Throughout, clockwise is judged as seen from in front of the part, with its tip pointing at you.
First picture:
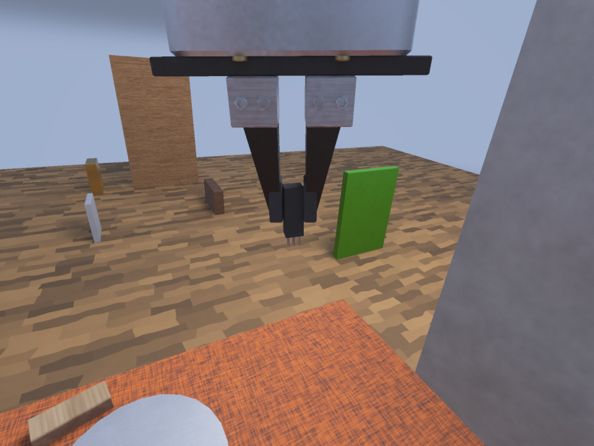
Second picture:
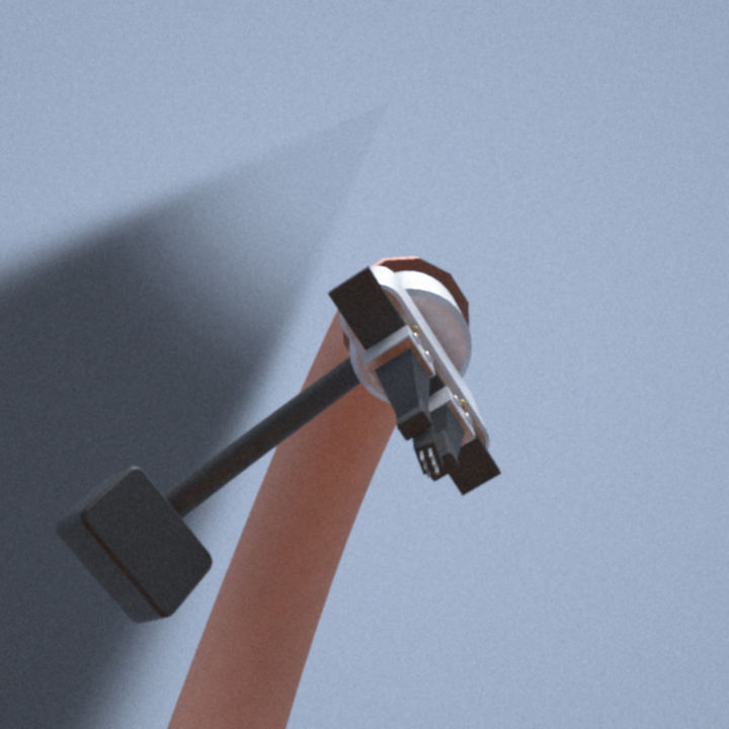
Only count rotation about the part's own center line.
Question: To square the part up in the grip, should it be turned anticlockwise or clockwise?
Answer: anticlockwise
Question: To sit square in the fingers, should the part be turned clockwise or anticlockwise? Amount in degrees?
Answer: 13° anticlockwise
